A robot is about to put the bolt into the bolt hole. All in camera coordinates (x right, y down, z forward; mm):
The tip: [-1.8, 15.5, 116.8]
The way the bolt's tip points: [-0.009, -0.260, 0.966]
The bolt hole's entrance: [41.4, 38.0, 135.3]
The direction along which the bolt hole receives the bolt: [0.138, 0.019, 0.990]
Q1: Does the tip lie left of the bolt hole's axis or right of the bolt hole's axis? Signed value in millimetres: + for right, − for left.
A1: -40.2
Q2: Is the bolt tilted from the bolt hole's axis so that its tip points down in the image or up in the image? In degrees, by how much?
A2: up, 16°
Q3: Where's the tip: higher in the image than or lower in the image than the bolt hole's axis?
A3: higher
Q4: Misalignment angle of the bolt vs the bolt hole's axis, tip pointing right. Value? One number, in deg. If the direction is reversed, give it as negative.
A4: -8
